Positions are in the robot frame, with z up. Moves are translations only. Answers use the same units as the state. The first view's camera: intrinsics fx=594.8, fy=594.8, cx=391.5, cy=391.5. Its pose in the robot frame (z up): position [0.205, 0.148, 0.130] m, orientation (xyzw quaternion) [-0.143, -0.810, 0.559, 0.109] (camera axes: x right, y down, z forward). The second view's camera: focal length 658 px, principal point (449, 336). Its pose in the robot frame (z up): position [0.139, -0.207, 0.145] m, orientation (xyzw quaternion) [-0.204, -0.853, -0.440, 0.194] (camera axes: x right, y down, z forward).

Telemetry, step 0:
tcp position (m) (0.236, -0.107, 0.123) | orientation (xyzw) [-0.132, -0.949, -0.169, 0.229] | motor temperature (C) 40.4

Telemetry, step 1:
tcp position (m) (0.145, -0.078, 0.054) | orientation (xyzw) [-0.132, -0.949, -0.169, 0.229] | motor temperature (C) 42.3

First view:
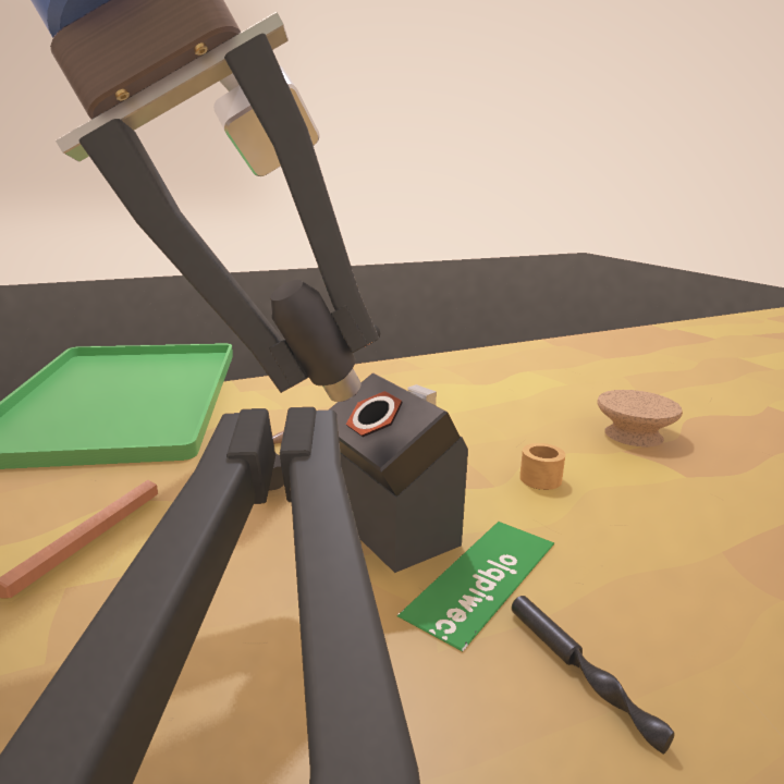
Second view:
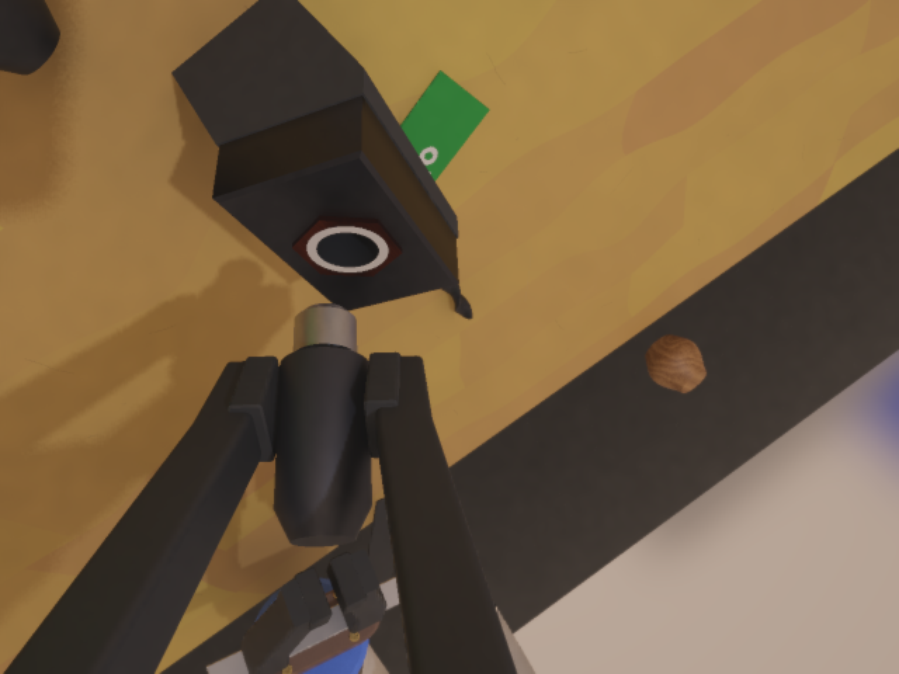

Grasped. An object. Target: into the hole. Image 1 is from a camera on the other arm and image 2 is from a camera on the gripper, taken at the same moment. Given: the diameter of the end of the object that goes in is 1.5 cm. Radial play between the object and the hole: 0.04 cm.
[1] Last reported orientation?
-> [-0.132, -0.949, -0.169, 0.229]

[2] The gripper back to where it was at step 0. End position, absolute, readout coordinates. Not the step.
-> (0.236, -0.107, 0.123)

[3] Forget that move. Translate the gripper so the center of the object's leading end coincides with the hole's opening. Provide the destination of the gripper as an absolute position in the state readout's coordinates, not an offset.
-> (0.132, -0.081, 0.042)

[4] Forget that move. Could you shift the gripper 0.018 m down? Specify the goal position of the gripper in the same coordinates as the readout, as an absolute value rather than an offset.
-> (0.145, -0.078, 0.036)
